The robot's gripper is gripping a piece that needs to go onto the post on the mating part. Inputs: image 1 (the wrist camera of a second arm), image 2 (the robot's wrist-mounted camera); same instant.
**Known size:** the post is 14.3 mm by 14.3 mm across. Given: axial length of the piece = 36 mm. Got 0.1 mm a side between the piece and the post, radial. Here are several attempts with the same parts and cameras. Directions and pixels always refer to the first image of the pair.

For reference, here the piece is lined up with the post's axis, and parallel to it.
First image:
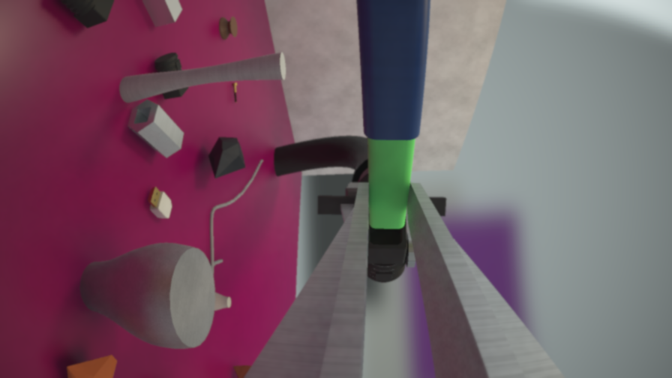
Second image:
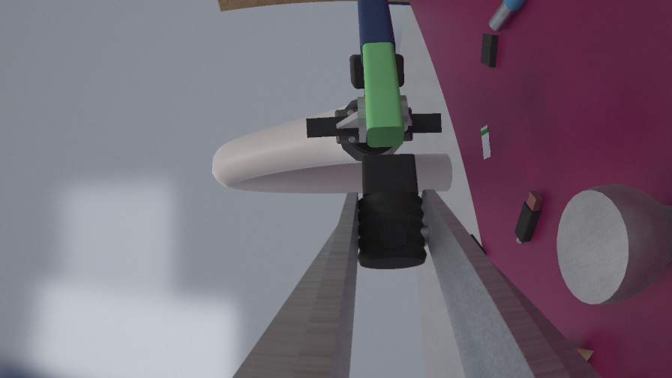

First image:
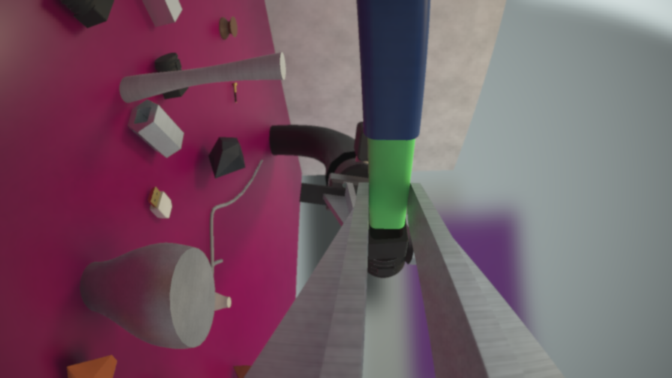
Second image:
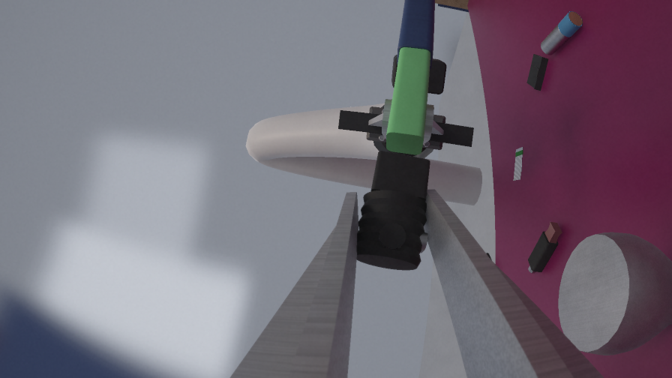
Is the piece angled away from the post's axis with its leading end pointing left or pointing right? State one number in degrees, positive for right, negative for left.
0
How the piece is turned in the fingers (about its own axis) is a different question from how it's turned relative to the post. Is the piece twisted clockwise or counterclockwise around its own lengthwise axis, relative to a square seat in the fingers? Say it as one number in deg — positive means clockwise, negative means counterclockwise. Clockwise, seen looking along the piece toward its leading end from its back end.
4
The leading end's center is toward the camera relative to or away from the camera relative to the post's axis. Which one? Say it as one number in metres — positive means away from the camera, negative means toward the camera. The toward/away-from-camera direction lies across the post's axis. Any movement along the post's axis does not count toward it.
0.002
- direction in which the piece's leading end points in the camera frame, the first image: [-0.09, -0.63, -0.77]

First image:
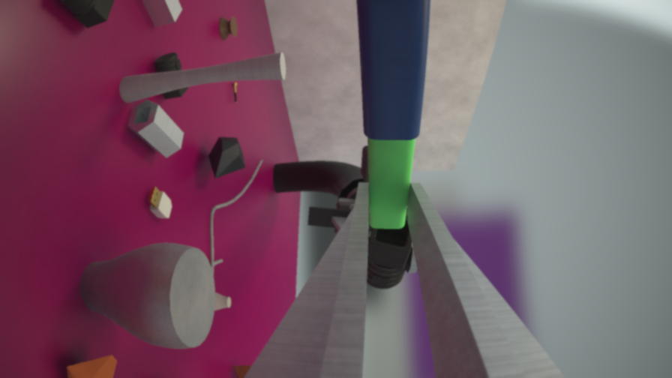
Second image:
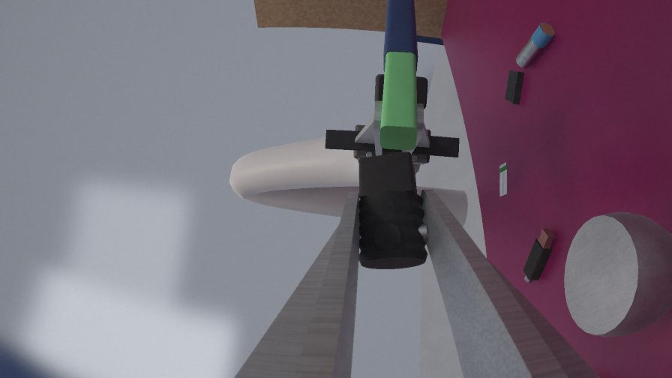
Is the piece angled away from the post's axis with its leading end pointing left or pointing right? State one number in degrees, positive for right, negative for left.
6
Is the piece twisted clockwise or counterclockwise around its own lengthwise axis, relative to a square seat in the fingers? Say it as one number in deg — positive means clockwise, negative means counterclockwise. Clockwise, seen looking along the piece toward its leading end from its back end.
-11
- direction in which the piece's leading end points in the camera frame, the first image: [0.04, -0.71, -0.71]

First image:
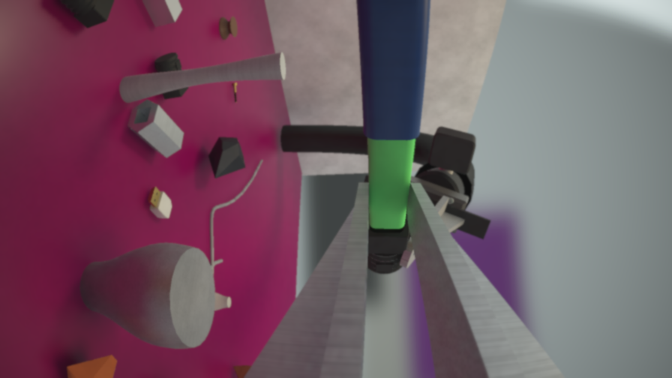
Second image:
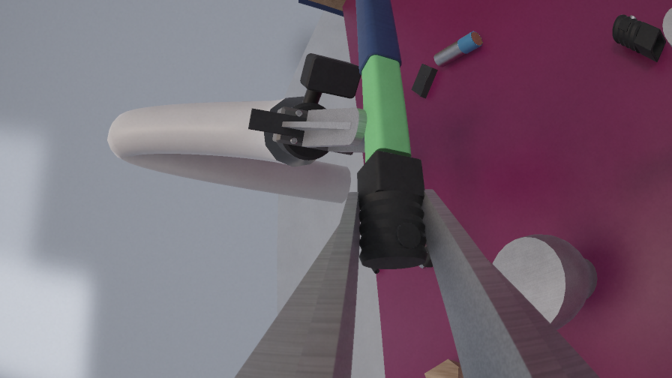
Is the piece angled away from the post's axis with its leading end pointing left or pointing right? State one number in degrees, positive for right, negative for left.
0
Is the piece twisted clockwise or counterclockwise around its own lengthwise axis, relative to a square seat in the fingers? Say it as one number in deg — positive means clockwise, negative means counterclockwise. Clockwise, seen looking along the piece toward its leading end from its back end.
25
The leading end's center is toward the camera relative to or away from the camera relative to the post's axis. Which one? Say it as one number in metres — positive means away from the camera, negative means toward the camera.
0.000
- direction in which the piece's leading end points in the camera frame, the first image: [-0.09, -0.62, -0.78]
